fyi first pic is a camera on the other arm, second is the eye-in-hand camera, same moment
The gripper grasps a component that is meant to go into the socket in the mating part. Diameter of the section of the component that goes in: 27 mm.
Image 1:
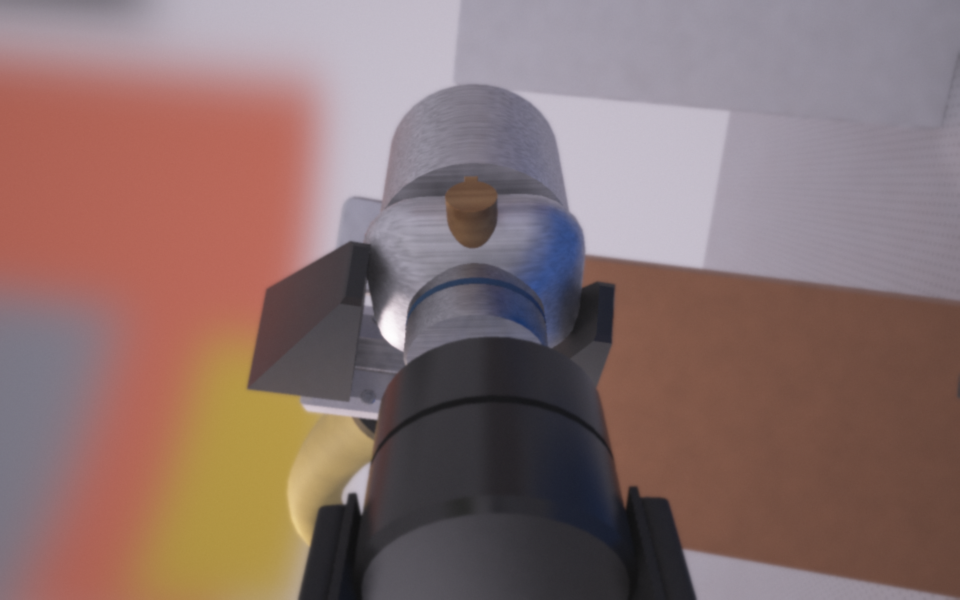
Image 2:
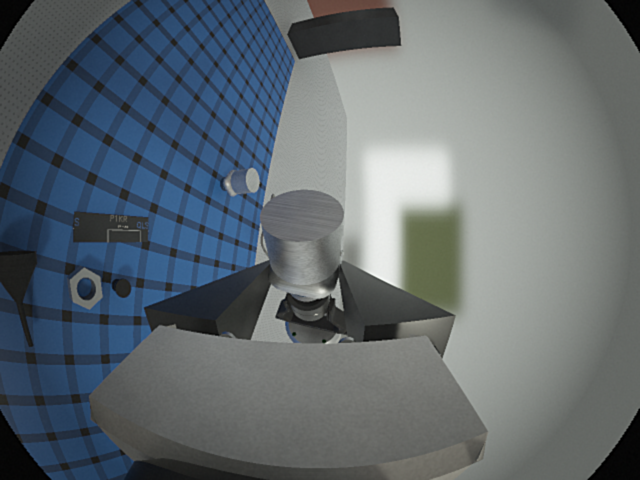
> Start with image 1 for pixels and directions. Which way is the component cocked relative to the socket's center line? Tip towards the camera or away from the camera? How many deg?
Away, 8.8 degrees
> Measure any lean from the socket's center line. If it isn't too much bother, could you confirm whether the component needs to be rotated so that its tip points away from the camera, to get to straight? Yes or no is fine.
No
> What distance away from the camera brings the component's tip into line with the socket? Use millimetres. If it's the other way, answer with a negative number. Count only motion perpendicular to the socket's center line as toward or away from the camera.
-4.8
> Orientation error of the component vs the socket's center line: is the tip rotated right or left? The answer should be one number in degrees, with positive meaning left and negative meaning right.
-0.2
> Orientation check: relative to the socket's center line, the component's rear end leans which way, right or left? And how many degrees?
Left, 0.2 degrees
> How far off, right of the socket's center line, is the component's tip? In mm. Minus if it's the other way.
-2.3
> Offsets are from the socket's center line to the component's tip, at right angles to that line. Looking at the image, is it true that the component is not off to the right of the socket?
Yes
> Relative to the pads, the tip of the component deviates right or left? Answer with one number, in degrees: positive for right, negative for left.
0.0
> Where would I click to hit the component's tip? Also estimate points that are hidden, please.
(476, 363)
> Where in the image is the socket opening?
(490, 423)
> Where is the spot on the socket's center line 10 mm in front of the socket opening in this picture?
(489, 380)
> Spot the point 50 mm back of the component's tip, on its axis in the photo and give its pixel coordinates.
(474, 202)
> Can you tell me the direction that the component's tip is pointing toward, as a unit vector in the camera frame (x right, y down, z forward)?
[0.01, 0.70, -0.71]
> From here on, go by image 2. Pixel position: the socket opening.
(307, 290)
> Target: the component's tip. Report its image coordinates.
(306, 286)
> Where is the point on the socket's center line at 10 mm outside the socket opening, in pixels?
(306, 285)
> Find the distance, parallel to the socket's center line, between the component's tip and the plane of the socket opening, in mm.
19.9 mm
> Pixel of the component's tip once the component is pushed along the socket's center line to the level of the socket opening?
(309, 296)
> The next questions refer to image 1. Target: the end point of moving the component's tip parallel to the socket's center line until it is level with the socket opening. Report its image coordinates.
(476, 445)
